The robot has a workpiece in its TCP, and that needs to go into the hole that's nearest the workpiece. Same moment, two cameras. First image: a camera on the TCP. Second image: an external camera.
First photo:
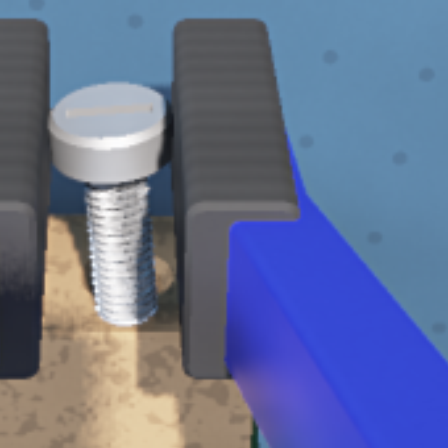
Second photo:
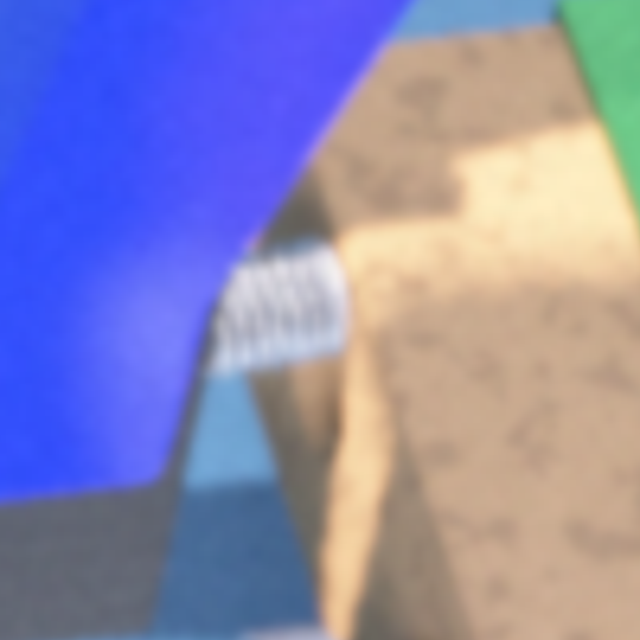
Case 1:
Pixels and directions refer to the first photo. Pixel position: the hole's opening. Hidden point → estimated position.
x=126, y=276
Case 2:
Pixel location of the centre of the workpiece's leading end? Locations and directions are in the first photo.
x=127, y=308
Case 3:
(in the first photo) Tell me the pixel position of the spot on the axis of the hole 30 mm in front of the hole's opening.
x=127, y=0
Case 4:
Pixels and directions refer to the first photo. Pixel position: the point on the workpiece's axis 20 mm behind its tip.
x=111, y=127
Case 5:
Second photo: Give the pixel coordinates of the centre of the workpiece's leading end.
x=328, y=296
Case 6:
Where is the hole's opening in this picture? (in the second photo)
x=318, y=371
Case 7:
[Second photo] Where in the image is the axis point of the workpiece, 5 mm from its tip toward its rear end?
x=234, y=313
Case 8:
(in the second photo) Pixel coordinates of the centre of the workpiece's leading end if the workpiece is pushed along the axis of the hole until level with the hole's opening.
x=335, y=295
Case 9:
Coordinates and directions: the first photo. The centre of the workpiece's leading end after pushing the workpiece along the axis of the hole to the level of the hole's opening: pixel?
x=127, y=311
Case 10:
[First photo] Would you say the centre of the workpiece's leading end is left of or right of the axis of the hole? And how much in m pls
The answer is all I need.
0.000 m
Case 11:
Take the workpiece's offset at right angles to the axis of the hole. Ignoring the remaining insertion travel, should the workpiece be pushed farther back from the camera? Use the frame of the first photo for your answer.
Yes.
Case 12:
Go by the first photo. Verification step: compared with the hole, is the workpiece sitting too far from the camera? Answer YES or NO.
NO
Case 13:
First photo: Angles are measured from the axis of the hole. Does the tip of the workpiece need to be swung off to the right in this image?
No.
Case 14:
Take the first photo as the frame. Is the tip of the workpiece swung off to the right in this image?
Yes.
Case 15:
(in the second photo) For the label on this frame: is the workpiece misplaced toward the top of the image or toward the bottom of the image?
Top
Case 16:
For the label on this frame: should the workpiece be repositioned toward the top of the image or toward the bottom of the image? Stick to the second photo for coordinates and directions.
Bottom
